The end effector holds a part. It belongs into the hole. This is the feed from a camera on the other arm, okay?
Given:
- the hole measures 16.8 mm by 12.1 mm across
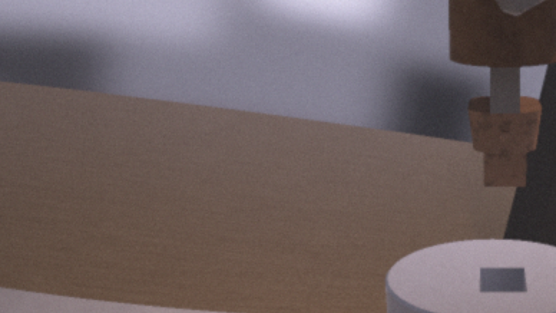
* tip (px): x=504, y=177
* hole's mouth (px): x=502, y=279
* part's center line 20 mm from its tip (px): x=504, y=97
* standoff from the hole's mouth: 27 mm
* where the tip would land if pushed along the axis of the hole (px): x=503, y=279
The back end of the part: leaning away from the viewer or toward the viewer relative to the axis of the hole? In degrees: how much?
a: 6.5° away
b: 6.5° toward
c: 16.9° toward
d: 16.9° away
b
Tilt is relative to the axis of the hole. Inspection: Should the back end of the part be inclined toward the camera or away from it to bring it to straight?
The back end should be inclined 6.5° away from the camera.
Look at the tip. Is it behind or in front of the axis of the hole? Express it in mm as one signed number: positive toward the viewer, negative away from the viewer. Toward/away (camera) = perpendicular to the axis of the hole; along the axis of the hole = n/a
0
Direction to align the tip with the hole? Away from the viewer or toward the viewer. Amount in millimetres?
0 mm
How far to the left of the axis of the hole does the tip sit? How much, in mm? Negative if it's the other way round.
0
